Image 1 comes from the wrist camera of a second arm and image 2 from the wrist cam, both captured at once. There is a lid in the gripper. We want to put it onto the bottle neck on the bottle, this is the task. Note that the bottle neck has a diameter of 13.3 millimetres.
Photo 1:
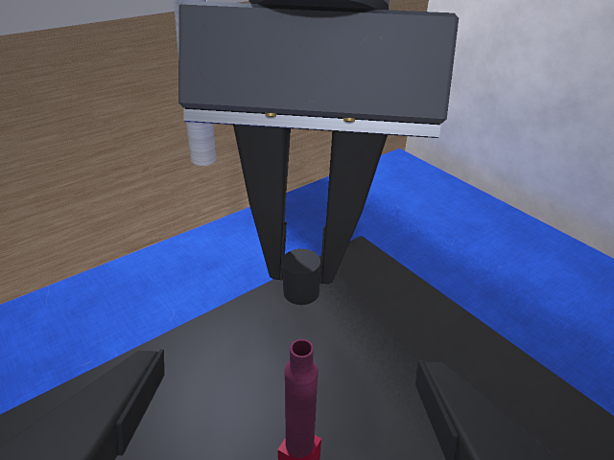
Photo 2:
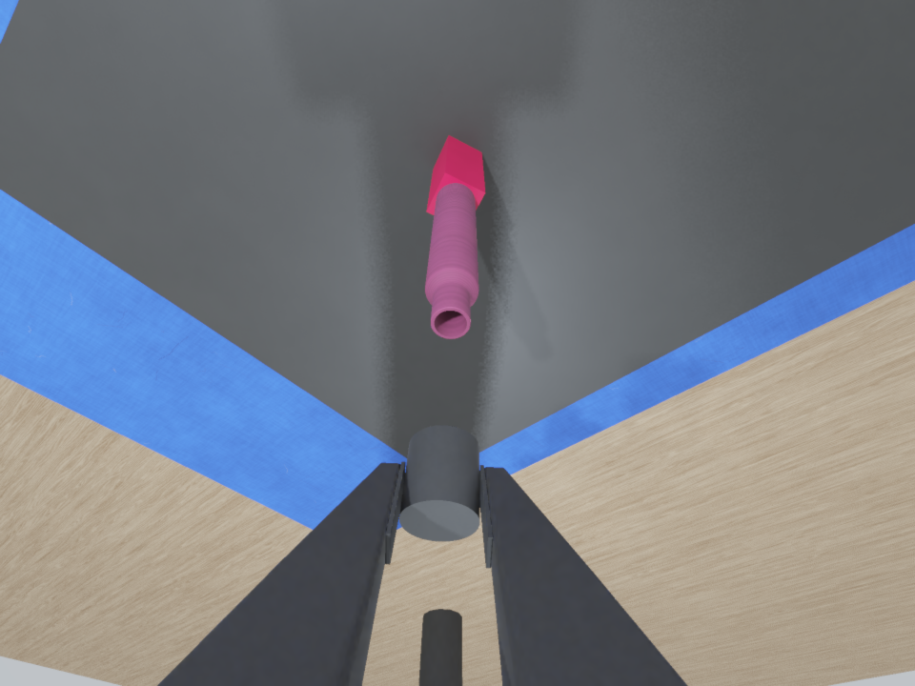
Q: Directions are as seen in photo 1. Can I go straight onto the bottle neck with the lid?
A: No. Shift the lid 0.0007 m right and 0.0040 m away from the camera. Then guide it straight on.

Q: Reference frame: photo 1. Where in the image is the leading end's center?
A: (301, 292)

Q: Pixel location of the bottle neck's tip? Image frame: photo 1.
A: (301, 348)

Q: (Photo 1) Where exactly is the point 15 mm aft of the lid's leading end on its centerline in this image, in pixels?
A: (301, 269)

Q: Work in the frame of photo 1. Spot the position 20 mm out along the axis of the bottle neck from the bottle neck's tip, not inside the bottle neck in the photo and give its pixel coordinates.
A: (302, 323)

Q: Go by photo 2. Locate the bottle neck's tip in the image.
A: (450, 323)

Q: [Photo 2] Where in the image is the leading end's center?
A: (444, 447)

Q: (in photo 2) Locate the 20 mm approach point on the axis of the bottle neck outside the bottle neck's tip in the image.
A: (448, 364)

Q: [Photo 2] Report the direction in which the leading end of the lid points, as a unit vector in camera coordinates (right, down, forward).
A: [0.03, -0.65, 0.76]

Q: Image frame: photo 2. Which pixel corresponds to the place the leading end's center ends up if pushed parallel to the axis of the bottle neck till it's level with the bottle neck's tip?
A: (449, 333)

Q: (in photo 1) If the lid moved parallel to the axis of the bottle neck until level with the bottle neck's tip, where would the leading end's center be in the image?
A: (300, 353)

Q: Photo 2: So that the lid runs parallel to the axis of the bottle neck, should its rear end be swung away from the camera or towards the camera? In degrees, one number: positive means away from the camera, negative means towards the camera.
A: -1
